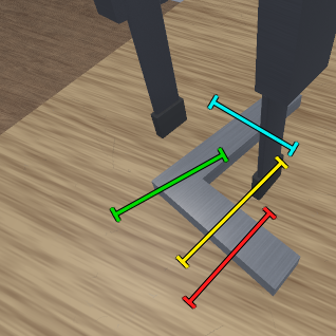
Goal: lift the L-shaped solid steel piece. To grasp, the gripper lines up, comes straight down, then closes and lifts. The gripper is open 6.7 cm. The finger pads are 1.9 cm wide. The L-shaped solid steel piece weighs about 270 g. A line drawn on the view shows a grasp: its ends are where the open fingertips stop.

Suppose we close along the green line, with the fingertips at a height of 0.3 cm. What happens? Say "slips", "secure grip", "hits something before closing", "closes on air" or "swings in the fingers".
hits something before closing
